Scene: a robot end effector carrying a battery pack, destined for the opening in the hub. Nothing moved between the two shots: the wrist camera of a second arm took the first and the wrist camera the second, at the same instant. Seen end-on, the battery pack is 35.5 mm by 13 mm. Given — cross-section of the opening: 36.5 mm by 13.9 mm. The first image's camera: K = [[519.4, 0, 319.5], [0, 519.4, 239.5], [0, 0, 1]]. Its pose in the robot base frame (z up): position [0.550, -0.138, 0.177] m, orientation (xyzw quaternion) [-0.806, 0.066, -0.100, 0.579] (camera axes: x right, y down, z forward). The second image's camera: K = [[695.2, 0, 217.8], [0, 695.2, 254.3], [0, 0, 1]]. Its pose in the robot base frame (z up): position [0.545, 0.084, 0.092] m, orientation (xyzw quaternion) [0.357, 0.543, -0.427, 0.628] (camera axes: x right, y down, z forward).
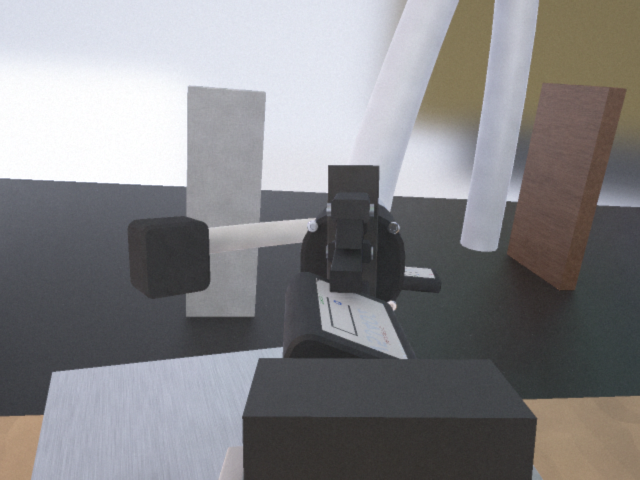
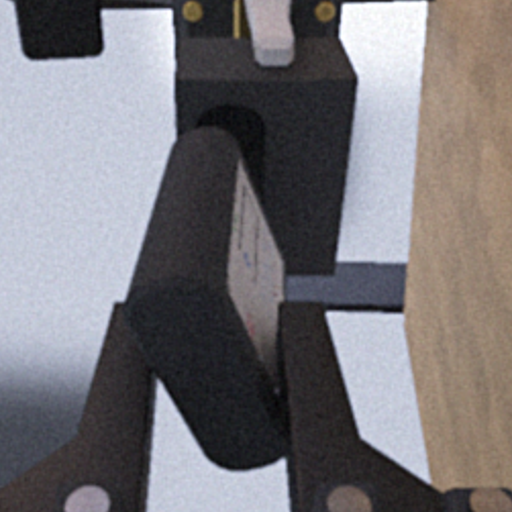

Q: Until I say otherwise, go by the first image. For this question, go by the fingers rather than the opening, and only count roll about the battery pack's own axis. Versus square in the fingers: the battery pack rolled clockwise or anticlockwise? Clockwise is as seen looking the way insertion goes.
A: Anticlockwise

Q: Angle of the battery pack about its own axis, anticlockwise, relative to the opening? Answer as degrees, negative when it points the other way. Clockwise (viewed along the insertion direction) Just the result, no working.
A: +22

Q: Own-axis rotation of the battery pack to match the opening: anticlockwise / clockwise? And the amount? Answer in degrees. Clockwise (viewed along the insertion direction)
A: Clockwise, 22°

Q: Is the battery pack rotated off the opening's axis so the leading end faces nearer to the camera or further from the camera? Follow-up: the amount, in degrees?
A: Further, 4°

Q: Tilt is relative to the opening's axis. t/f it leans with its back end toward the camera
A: true

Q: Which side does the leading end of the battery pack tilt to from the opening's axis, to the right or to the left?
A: Right

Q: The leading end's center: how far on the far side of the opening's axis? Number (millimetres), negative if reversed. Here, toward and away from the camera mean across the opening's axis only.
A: -0.6

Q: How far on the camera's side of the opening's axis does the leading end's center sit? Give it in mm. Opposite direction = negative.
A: +0.6
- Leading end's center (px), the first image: (357, 379)
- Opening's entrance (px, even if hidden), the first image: (373, 407)
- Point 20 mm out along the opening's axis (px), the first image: (364, 367)
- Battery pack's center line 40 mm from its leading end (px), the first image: (342, 313)
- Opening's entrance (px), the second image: (229, 187)
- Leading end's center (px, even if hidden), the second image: (229, 210)
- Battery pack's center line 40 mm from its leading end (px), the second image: (215, 348)
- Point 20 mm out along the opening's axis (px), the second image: (231, 242)
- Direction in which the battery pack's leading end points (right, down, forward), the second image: [0.07, -0.54, 0.84]
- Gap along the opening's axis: 12.6 mm
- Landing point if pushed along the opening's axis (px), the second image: (229, 177)
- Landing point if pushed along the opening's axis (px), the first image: (362, 407)

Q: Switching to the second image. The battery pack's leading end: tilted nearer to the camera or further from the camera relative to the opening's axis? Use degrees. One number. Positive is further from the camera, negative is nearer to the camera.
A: +3

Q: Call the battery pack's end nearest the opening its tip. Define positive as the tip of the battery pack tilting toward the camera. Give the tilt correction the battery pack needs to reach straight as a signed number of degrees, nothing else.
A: 3

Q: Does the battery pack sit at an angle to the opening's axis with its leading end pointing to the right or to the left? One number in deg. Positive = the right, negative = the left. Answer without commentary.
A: +4

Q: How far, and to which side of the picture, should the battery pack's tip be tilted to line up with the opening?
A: 4° to the left
